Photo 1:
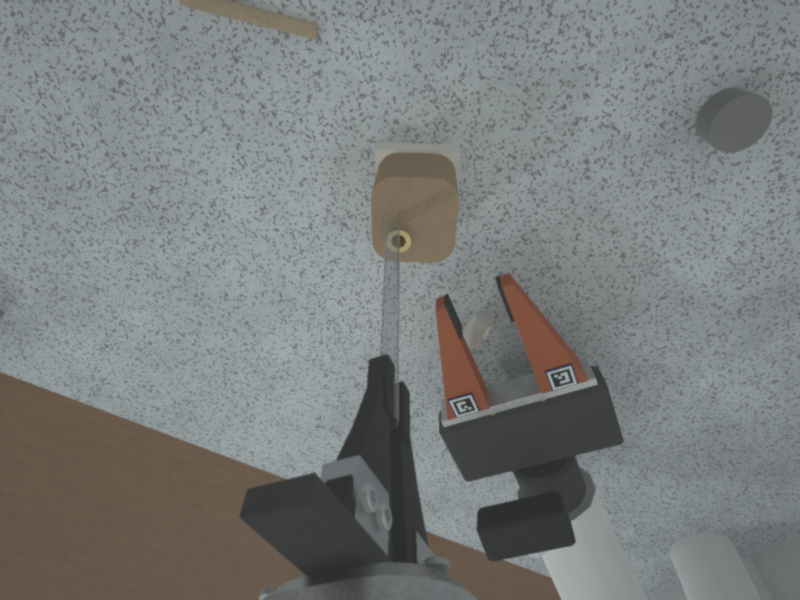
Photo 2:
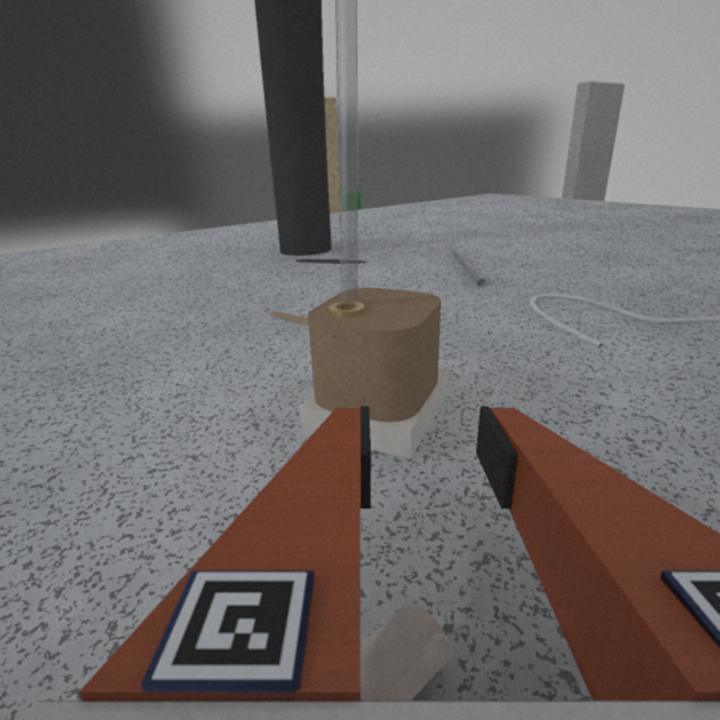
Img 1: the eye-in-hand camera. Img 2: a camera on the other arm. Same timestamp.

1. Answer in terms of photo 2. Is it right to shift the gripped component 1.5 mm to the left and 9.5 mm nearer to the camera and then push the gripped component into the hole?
No. Tilt the gripped component's back end 2.6° further from the camera, pivoting on its tip. Then make that move, and slide it straight in.
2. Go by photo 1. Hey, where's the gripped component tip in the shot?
(392, 226)
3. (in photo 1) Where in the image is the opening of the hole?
(398, 241)
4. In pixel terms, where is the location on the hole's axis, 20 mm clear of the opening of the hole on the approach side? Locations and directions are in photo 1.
(396, 261)
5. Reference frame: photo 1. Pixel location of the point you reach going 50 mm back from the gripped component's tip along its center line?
(391, 282)
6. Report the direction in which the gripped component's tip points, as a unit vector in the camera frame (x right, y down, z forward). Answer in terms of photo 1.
[0.00, -0.60, 0.80]
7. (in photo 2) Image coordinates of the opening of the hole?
(346, 306)
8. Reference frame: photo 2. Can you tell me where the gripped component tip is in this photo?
(349, 296)
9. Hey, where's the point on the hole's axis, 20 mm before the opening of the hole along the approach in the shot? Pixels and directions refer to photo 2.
(343, 253)
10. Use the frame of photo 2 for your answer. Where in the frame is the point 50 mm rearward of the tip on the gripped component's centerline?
(348, 158)
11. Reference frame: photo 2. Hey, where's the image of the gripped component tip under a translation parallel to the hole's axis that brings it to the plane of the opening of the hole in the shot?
(349, 298)
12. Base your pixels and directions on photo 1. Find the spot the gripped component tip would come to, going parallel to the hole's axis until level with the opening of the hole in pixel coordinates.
(392, 225)
